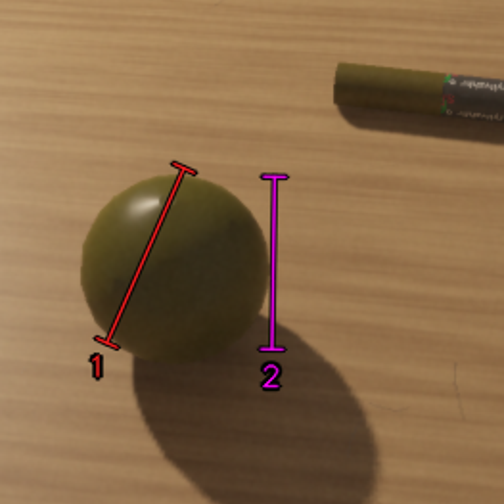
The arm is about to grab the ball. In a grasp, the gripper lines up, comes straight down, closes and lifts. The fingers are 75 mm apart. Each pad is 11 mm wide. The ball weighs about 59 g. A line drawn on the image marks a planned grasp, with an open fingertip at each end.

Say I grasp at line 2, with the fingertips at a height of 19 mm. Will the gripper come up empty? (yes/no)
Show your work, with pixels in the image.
Open fingertips: (271, 349) and (274, 176)
Way in: clear.
The fingers overlap it by 26 mm from their tips.
They only catch its edge, so the first finger pushes it aside.
Answer: yes
